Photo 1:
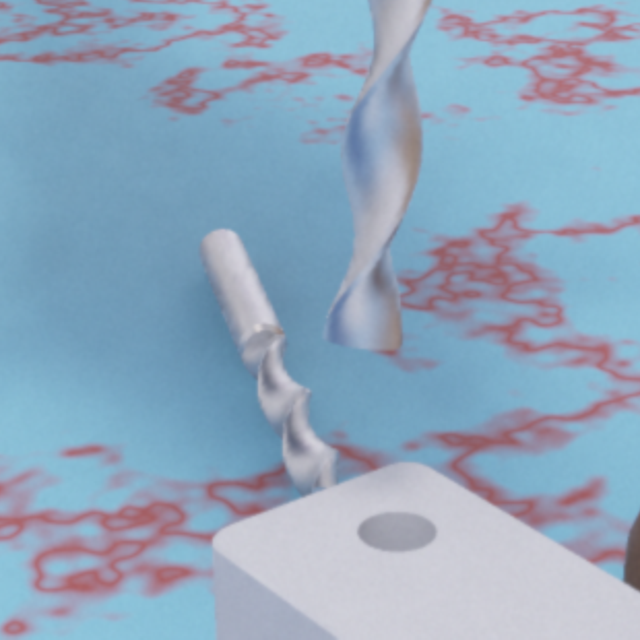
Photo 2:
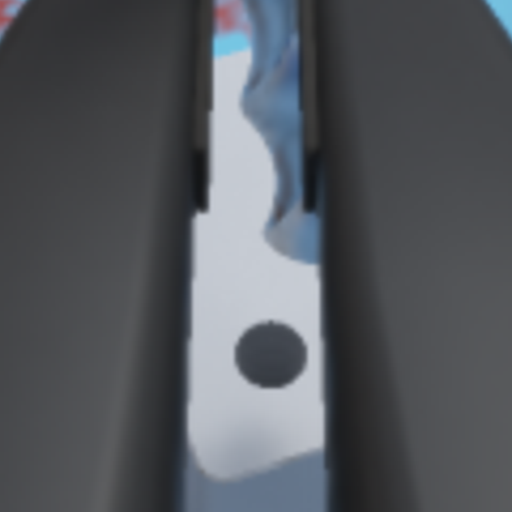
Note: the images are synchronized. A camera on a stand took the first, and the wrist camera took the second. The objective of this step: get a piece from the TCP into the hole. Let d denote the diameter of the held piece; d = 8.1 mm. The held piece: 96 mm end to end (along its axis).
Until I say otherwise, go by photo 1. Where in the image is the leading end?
[362, 341]
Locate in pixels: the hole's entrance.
[397, 531]
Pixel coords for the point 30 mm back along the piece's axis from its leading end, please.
[391, 58]
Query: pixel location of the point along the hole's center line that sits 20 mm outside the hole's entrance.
[396, 359]
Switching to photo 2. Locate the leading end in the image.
[304, 247]
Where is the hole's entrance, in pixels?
[271, 354]
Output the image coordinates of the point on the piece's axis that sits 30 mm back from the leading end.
[274, 55]
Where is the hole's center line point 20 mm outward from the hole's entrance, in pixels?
[272, 251]
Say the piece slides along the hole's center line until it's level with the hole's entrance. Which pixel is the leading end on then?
[300, 361]
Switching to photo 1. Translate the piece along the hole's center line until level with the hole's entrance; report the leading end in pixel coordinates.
[364, 532]
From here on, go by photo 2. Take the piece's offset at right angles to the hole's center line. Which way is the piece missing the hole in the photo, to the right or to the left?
It's missing it to the right.
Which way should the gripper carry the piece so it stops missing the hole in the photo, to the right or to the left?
It should carry it to the left.
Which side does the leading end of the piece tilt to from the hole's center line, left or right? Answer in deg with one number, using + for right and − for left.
+6
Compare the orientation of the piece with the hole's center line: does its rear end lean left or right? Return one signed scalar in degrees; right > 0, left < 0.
-6
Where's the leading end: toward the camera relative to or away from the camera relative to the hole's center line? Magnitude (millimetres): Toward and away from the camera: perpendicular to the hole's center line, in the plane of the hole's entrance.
Toward, 1 mm
